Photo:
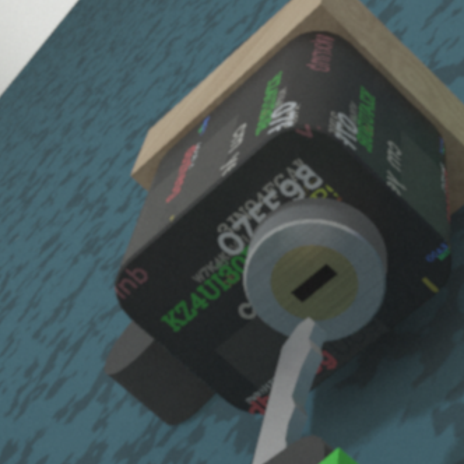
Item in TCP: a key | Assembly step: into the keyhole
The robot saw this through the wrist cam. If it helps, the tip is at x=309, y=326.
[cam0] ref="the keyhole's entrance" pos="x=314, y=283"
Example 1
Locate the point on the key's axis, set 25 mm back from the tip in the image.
x=281, y=443

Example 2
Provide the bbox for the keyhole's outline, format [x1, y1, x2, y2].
[290, 263, 338, 303]

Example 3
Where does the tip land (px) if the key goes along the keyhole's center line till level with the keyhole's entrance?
x=314, y=283

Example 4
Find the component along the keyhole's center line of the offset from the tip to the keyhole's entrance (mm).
12 mm

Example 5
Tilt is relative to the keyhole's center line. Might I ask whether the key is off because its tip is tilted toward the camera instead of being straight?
Yes

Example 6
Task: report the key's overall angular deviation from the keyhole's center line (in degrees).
6°
